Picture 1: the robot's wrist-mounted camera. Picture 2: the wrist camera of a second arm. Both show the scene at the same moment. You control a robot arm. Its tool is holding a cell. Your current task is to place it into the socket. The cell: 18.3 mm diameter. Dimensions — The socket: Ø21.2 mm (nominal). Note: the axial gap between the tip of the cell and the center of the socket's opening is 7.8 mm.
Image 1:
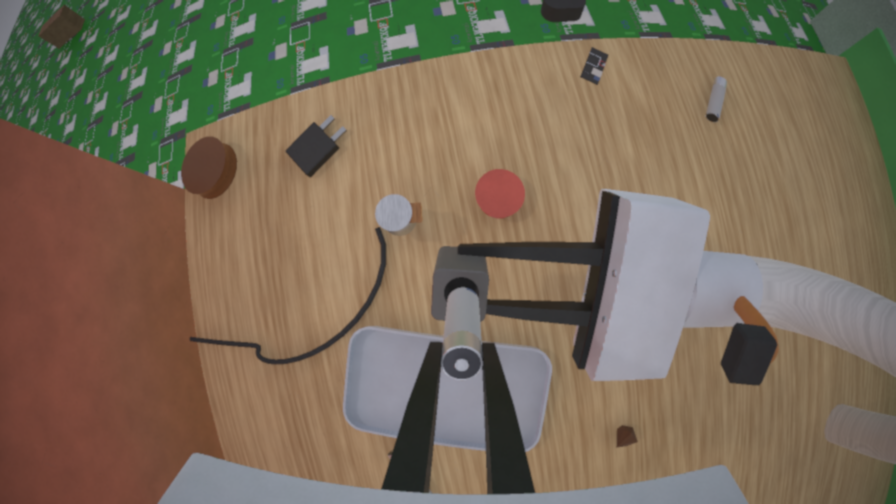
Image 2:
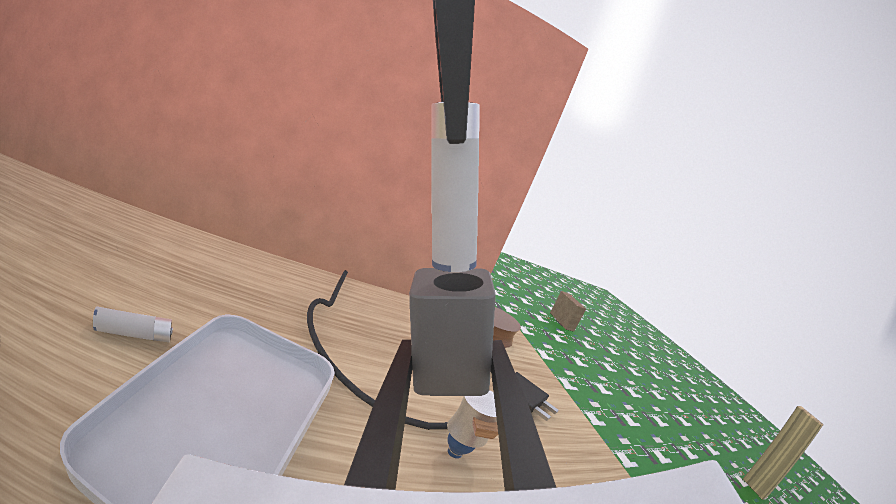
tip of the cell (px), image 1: (463, 301)
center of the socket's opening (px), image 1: (461, 293)
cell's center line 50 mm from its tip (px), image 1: (462, 346)
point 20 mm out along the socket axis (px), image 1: (460, 307)
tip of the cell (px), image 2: (454, 265)
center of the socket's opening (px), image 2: (458, 281)
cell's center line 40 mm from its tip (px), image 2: (455, 167)
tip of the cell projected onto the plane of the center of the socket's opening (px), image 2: (454, 282)
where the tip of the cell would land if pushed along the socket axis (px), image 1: (463, 296)
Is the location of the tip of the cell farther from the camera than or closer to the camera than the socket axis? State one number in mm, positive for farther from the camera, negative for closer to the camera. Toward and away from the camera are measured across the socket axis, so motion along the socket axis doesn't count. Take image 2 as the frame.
-1.2
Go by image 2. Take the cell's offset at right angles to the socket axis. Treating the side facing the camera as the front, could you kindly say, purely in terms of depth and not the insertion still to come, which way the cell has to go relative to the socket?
Toward the back
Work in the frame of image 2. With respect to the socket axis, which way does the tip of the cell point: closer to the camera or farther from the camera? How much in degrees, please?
0.0°
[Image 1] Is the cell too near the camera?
No
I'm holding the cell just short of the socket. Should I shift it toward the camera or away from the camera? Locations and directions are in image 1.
I should shift it toward the camera.
